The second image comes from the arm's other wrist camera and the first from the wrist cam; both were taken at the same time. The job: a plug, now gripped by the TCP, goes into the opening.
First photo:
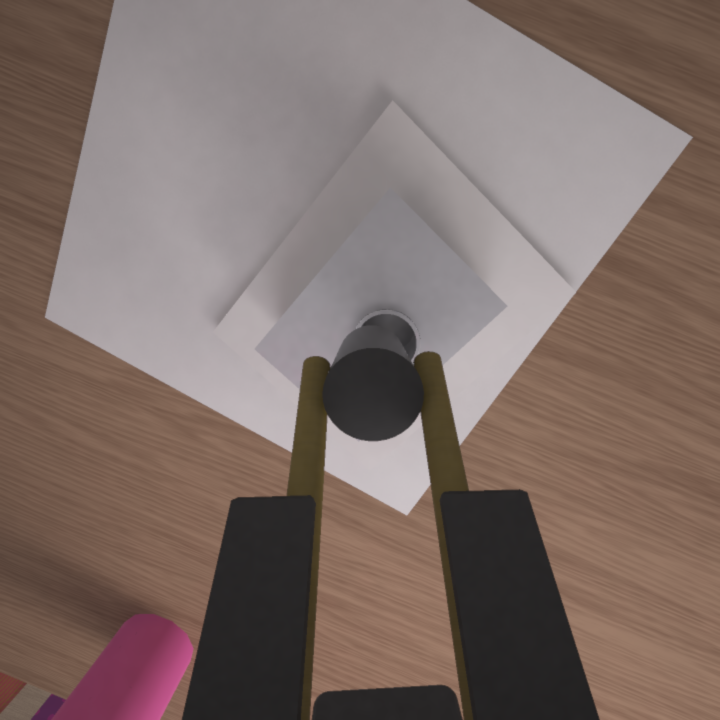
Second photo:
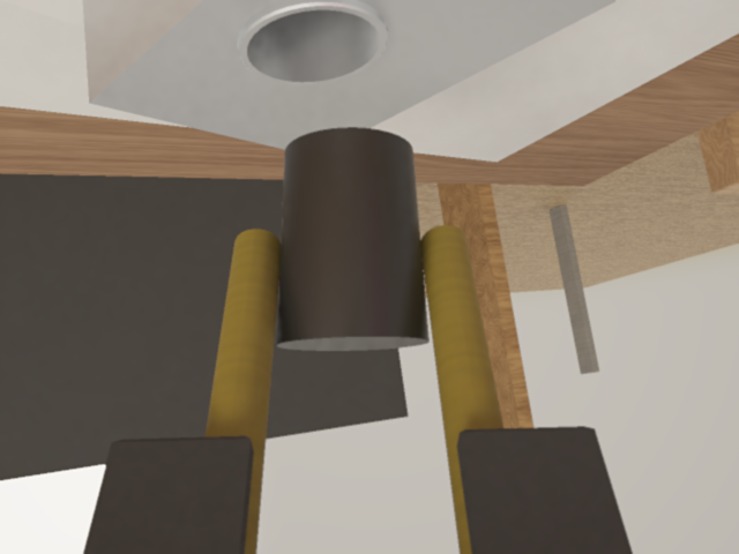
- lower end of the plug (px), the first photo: (371, 357)
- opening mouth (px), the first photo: (385, 344)
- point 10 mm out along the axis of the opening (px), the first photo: (384, 350)
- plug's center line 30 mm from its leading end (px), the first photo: (372, 387)
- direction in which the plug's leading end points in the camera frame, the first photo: [0.02, -0.29, 0.96]
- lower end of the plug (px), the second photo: (349, 153)
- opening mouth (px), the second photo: (314, 49)
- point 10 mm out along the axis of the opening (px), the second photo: (320, 96)
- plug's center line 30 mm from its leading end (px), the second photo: (352, 309)
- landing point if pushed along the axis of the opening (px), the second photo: (334, 48)
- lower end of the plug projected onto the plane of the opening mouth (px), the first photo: (376, 343)
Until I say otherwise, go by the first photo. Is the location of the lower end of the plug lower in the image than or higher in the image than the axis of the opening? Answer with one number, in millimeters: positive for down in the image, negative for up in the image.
-0.3
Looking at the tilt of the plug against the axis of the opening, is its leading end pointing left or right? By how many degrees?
left, 6°
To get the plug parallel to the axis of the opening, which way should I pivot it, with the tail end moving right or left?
left
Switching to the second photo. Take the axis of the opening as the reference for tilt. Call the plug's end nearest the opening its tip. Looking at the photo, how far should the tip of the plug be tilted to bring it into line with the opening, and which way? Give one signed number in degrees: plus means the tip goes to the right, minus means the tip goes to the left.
-6°
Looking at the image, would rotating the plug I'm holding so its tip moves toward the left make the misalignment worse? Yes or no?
No
